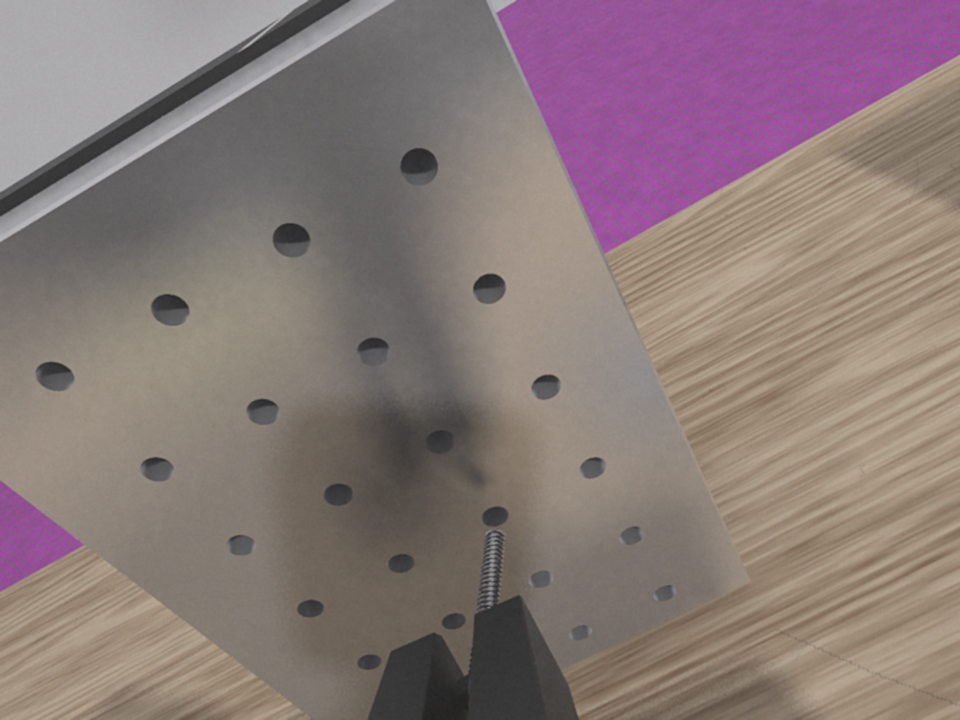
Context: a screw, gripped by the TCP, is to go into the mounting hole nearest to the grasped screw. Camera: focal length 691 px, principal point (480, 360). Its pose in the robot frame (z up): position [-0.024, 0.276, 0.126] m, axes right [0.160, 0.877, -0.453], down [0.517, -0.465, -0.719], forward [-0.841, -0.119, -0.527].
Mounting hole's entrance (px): (495, 516)
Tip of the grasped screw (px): (495, 535)
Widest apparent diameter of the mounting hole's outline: 27 px
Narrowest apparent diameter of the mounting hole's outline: 20 px
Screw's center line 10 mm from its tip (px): (488, 598)
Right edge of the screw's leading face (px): (505, 534)
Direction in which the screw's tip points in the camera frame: [0.11, -0.63, 0.77]
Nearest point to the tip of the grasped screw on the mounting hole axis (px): (502, 545)
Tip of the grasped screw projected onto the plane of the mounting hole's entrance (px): (488, 506)
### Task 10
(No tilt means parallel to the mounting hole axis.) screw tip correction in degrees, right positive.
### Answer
-17
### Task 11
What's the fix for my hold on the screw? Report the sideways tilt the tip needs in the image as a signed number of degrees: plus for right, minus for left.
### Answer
-17°
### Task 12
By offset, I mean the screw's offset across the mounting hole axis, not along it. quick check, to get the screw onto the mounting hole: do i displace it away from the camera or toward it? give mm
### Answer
away from the camera, 2 mm
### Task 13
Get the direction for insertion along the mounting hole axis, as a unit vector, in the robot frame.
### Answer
[-1.00, 0.00, 0.00]
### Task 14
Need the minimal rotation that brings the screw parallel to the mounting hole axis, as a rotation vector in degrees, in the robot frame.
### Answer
[0, 0, 17]
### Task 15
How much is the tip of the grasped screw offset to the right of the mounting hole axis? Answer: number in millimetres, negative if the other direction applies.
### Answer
-1
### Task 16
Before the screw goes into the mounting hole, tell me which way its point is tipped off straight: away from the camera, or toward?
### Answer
Toward
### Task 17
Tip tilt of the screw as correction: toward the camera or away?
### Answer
As correction, the tip should be tilted 5° away from the camera.
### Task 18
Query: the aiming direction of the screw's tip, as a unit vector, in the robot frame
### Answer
[-0.95, 0.30, 0.00]
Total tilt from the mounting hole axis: 17°
